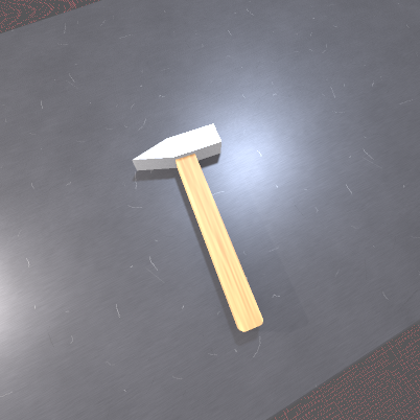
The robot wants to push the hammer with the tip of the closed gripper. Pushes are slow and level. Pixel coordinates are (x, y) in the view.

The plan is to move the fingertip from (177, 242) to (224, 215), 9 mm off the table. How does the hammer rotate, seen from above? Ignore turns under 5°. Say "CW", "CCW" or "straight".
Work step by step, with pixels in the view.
In the view, it goes mostly right.
The center of mass is at (187, 157).
The push's line passes below the center of mass.
Pushing right, below the center of mass, turns it counterclockwise.
Answer: CCW
